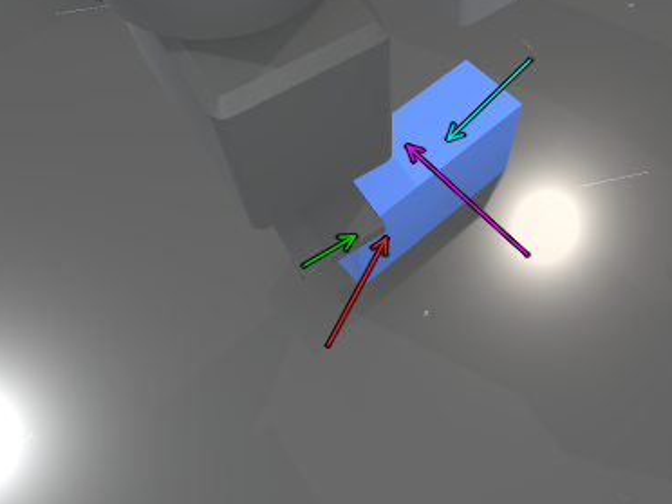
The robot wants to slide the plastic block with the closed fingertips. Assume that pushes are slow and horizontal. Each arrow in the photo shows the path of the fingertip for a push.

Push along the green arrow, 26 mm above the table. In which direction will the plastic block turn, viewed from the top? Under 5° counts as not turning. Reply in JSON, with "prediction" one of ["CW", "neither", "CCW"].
{"prediction": "neither"}
